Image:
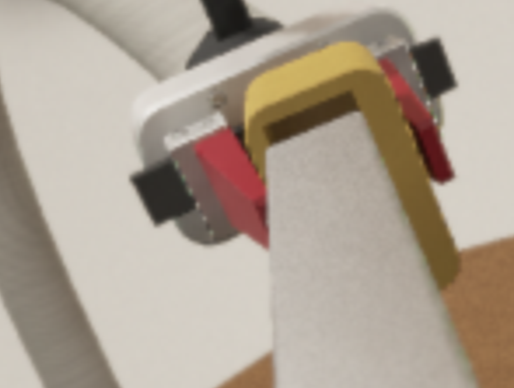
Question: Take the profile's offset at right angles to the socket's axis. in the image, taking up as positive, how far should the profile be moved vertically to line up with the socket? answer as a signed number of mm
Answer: -2 mm
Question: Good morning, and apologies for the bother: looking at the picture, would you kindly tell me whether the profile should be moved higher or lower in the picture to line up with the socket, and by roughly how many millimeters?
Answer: Lower, by 2 mm
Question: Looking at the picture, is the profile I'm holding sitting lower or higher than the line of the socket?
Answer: higher
